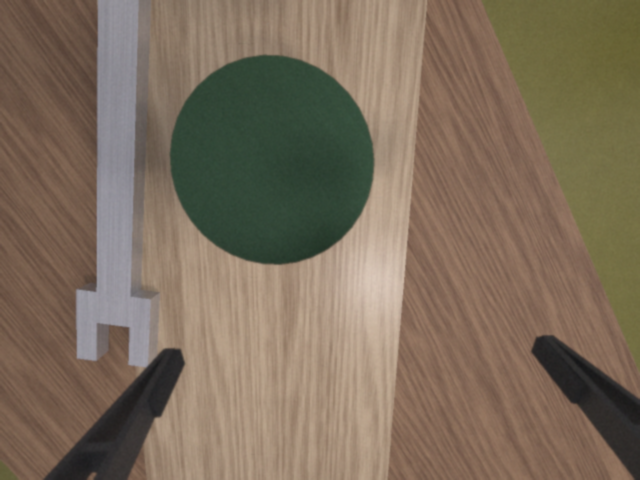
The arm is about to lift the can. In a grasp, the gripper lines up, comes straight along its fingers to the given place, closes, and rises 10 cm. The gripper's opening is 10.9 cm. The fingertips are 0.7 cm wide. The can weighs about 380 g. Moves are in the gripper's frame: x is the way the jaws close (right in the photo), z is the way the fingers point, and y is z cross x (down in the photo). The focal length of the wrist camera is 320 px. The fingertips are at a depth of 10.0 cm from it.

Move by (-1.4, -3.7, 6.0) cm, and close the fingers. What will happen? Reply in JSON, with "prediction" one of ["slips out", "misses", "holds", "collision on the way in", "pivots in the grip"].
{"prediction": "holds"}
